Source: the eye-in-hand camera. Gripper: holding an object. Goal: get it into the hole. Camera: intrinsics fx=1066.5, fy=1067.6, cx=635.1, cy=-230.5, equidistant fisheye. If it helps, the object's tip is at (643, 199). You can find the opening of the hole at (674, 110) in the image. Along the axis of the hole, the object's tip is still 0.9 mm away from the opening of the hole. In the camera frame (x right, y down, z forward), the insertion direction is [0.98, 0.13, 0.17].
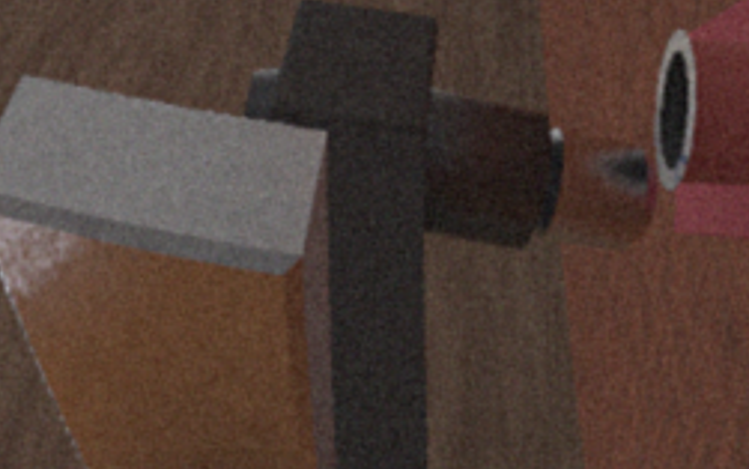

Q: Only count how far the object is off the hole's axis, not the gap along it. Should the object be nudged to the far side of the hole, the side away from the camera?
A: No
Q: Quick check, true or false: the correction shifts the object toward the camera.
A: True
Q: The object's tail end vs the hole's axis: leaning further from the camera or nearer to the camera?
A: nearer
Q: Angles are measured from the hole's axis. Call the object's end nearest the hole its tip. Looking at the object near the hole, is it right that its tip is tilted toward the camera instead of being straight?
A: No
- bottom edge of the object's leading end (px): (636, 237)
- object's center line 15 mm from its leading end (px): (521, 179)
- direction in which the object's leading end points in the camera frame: [0.93, 0.26, 0.24]
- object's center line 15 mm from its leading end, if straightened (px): (517, 191)
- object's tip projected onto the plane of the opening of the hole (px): (650, 200)
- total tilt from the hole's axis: 9 deg
